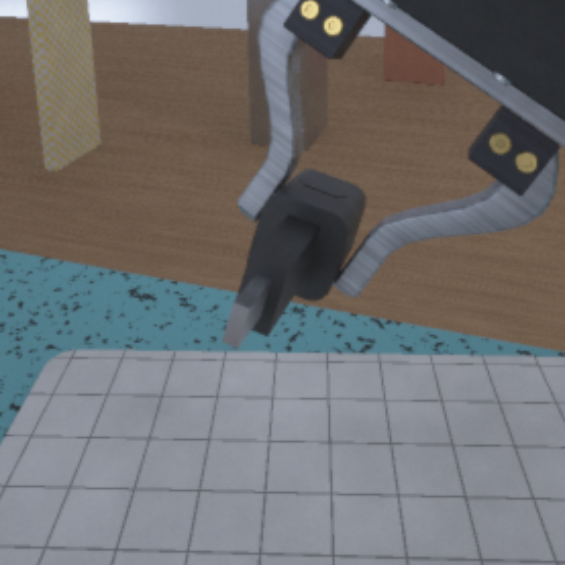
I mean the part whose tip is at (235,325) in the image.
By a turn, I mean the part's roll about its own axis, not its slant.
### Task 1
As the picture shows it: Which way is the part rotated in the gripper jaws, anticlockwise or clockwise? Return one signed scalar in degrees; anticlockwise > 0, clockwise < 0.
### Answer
17.5
